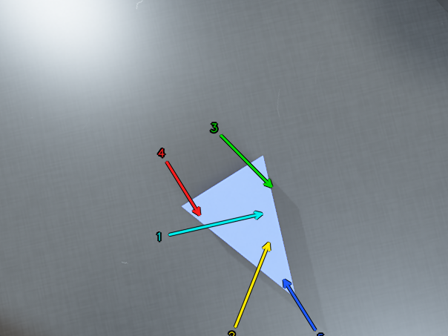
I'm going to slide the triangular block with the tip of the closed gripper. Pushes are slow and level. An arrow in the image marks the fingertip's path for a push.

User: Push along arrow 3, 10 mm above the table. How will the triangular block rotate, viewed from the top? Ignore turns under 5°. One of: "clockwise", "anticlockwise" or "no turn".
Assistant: clockwise
